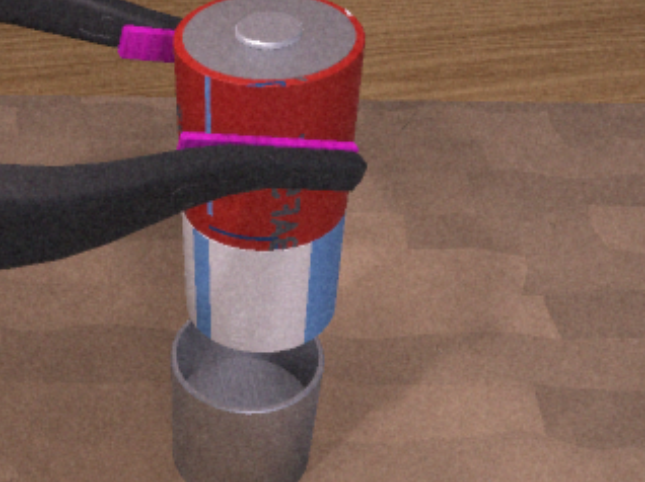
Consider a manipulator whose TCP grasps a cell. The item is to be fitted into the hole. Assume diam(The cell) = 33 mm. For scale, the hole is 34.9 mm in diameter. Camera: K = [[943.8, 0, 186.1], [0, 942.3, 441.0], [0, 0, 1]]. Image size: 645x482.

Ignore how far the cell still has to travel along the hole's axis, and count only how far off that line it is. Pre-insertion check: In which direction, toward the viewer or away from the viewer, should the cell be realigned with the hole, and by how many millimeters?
Away from the viewer, 5 mm

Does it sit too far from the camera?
No.

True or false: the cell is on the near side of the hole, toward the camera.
True

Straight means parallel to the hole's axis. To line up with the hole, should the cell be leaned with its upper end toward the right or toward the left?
Its upper end should be leaned toward the right.

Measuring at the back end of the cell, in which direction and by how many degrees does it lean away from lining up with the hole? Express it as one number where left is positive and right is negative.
+2°

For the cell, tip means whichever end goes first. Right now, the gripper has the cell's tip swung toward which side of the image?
Right

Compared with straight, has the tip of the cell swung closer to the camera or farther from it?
closer

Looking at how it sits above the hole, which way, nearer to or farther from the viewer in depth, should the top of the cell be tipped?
Toward the viewer

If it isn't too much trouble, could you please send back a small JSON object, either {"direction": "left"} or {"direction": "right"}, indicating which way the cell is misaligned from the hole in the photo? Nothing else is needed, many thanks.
{"direction": "right"}

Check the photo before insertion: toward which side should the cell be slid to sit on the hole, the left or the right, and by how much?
The left, 2 mm
